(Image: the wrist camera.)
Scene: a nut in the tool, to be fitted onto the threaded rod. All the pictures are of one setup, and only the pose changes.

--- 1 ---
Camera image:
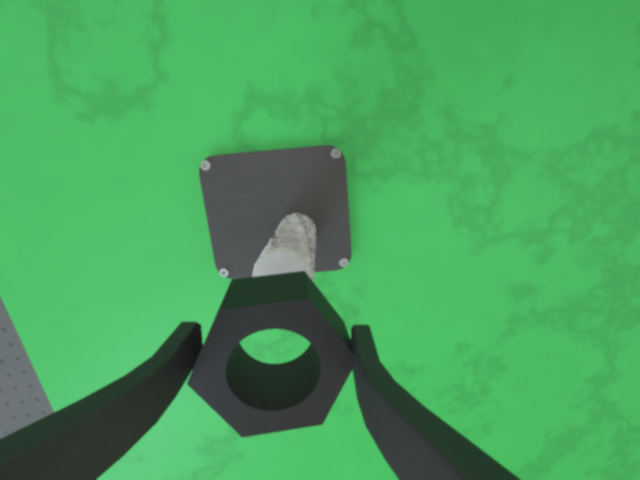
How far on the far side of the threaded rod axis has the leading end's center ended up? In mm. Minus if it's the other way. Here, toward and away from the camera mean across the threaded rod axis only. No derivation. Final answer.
+9

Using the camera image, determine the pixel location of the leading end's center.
(276, 330)

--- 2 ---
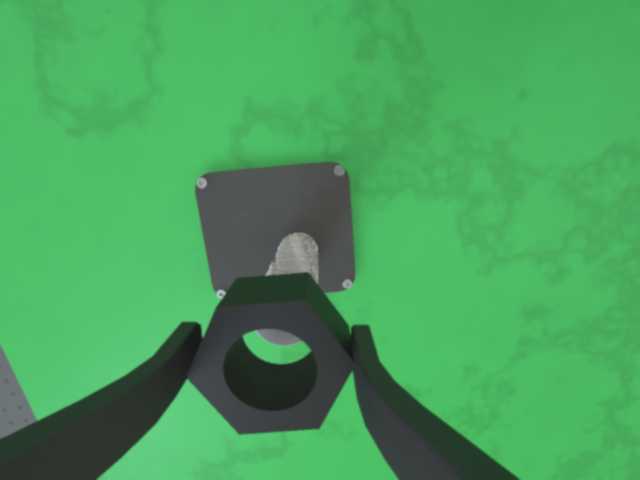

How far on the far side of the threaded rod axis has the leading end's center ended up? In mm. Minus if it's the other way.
0

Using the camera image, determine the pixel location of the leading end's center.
(280, 330)
